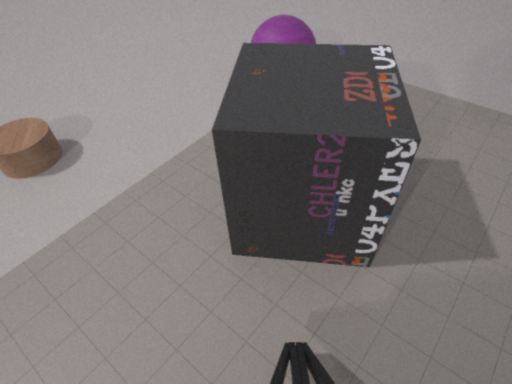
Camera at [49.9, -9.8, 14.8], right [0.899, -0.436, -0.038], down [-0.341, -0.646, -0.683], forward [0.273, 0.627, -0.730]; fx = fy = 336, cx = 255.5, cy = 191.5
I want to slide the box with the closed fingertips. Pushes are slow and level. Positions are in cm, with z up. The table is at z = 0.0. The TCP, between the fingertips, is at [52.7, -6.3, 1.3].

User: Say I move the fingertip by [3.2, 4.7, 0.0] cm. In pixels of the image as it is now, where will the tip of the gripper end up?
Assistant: [302, 228]

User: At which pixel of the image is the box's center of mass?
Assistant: [306, 156]

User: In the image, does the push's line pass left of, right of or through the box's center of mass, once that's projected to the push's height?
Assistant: Through it

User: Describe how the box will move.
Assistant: It slides along with almost no turn.
